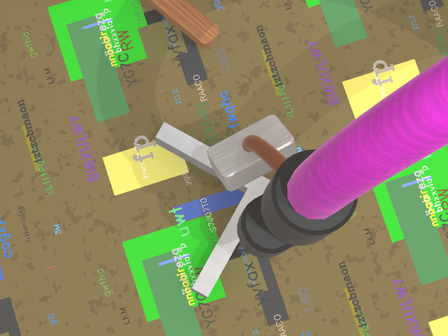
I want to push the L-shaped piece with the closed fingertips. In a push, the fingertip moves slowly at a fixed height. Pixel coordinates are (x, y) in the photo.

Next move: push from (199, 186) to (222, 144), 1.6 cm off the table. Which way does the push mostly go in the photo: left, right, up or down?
up

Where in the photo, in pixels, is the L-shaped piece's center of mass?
(219, 201)

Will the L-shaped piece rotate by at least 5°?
Yes
